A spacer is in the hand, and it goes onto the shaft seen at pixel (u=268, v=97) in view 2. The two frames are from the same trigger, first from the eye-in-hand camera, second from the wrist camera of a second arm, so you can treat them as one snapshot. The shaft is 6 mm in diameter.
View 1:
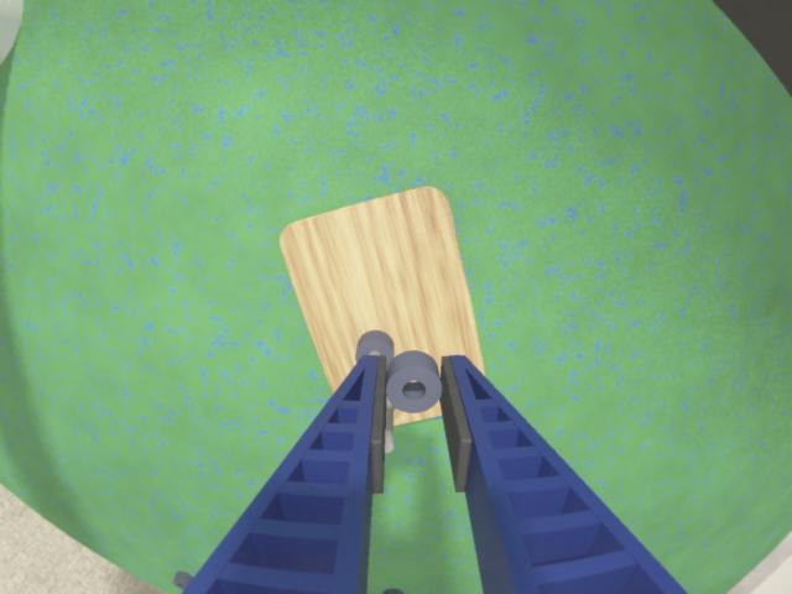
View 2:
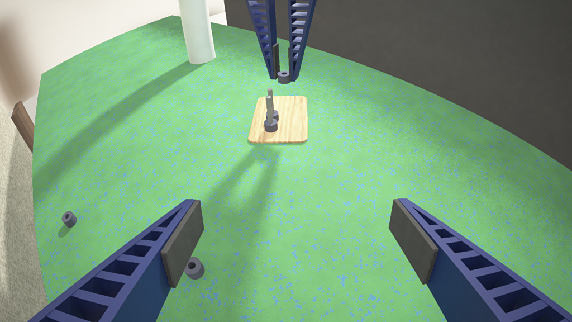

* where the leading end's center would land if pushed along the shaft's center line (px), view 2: (284, 84)
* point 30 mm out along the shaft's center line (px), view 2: (265, 73)
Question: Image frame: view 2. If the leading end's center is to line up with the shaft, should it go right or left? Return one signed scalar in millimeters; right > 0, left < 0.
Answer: -20.7
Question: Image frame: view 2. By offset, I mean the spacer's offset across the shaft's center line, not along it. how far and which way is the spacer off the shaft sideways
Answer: 20.7 mm right
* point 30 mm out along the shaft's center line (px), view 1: (383, 508)
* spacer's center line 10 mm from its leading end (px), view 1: (414, 389)
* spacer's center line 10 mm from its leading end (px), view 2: (284, 73)
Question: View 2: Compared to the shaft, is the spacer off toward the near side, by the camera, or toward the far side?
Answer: Toward the far side, 27.9 mm.
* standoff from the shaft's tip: 4.4 mm
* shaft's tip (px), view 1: (385, 446)
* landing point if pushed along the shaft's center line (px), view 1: (412, 366)
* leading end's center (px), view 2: (284, 81)
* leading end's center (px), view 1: (412, 372)
